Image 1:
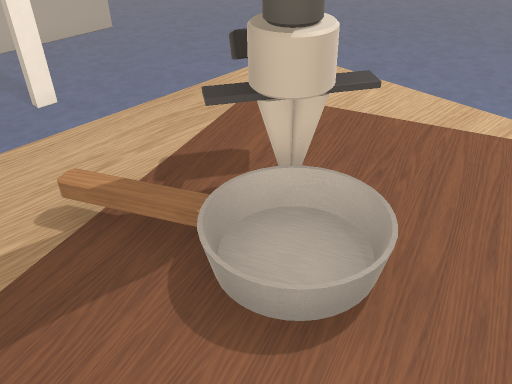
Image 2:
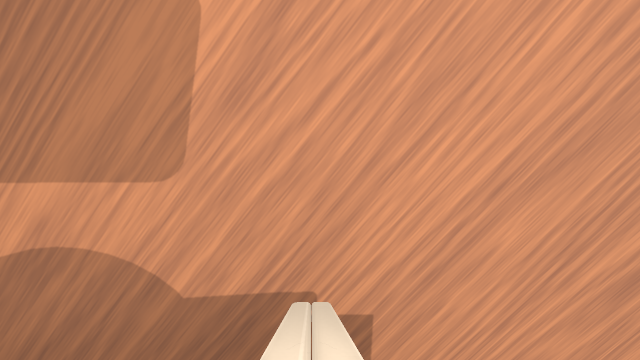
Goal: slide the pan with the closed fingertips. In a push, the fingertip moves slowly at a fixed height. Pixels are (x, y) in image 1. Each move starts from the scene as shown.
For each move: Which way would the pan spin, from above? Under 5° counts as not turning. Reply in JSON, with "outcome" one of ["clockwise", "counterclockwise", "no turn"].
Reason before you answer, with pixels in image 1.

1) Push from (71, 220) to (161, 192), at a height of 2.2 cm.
Center of mass: (279, 239)
Looking along the push, its line passes 8.6 cm left of the center of mass.
Pushing on the left turns it clockwise.
Answer: {"outcome": "clockwise"}

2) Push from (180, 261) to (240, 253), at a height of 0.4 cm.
Center of mass: (279, 239)
The line of the push goes through the center of mass.
That leaves almost no lever to turn it.
Answer: {"outcome": "no turn"}

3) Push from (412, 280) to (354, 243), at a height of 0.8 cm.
Center of mass: (279, 239)
Looking along the push, its line passes 4.1 cm right of the center of mass.
Pushing on the right turns it counterclockwise.
Answer: {"outcome": "counterclockwise"}
